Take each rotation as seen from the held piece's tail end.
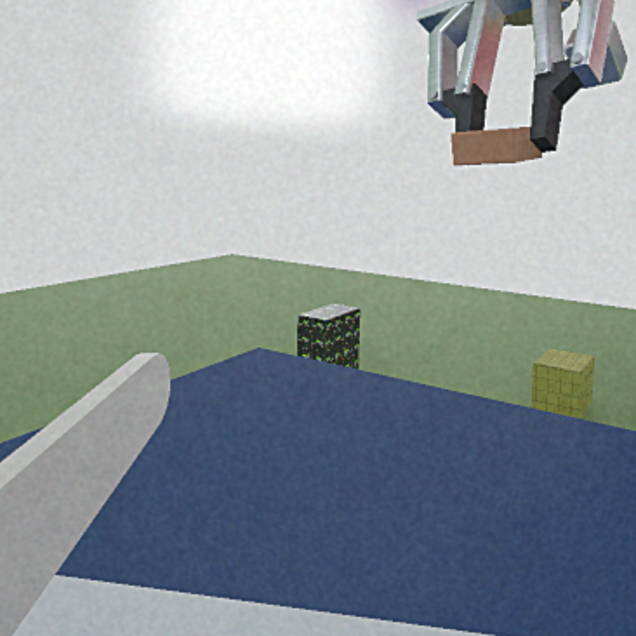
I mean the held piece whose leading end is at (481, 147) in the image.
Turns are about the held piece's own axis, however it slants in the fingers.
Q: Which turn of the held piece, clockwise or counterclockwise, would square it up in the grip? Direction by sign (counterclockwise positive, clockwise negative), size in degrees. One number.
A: -6

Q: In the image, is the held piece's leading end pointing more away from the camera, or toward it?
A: toward
